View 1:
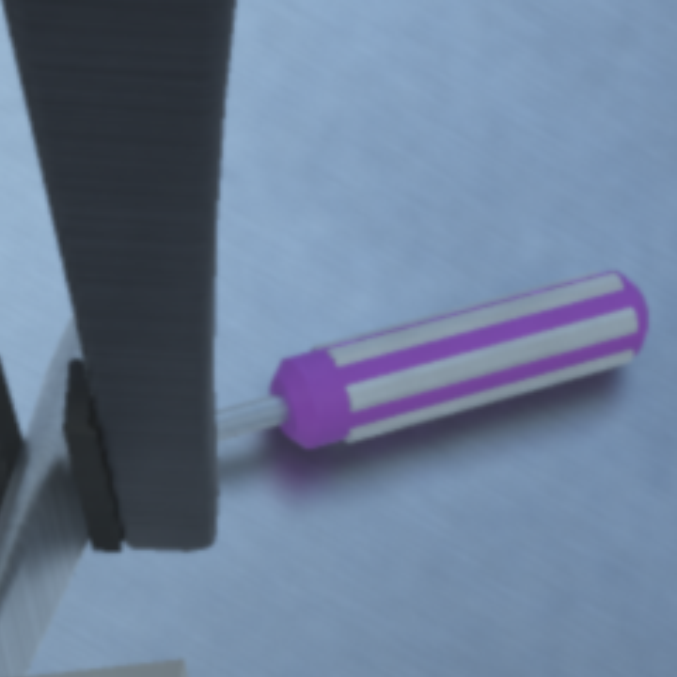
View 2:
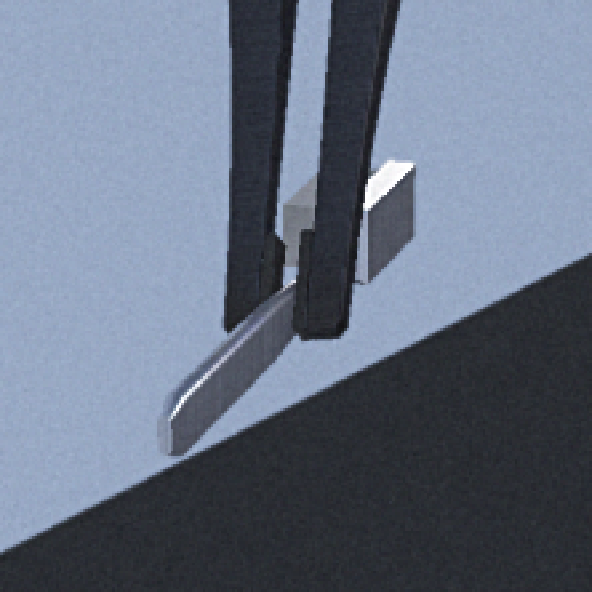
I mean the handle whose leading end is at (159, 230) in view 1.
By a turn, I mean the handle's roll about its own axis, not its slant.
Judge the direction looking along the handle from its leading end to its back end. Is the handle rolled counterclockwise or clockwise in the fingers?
clockwise
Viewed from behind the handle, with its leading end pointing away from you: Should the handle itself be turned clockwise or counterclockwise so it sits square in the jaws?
clockwise
